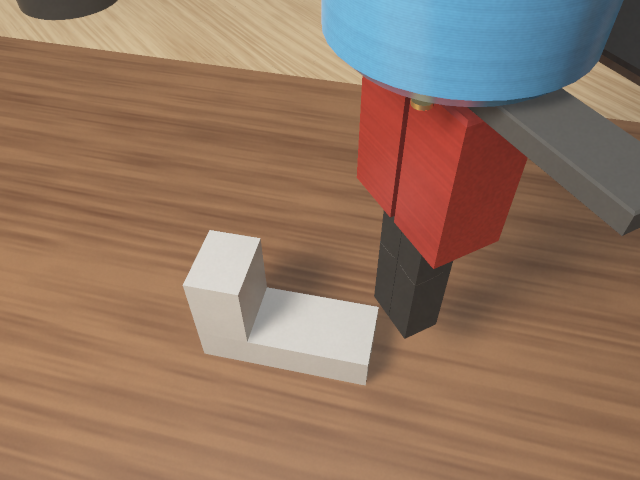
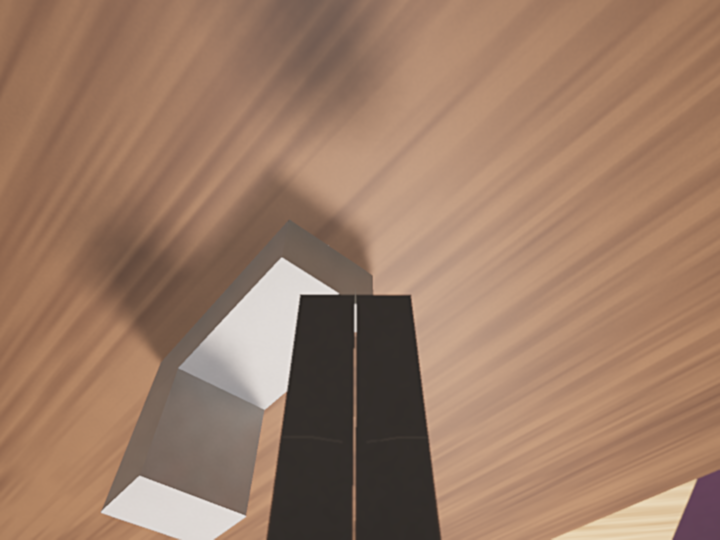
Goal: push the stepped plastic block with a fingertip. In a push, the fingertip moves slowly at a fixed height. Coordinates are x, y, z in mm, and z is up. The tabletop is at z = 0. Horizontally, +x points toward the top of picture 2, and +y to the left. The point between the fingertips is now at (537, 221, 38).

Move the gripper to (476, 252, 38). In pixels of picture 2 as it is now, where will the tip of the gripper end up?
(247, 477)

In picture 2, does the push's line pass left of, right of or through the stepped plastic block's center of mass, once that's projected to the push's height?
Right of it

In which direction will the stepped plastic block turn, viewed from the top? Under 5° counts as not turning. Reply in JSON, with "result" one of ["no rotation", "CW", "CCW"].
{"result": "CW"}
